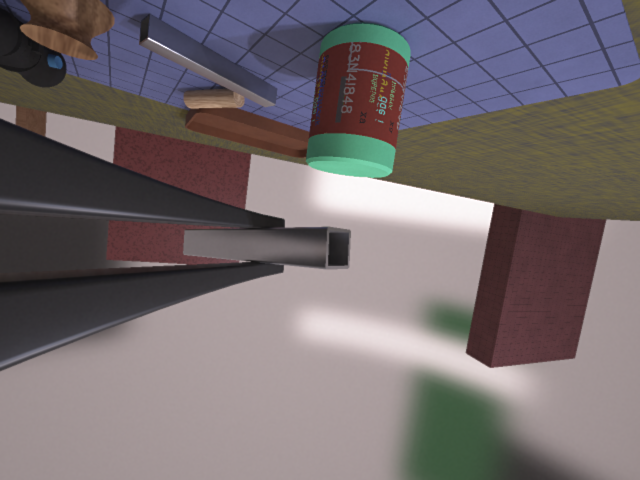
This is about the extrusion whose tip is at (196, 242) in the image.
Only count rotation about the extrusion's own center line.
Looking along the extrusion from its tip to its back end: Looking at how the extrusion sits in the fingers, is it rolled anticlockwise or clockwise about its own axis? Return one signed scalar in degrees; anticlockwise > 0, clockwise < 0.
2
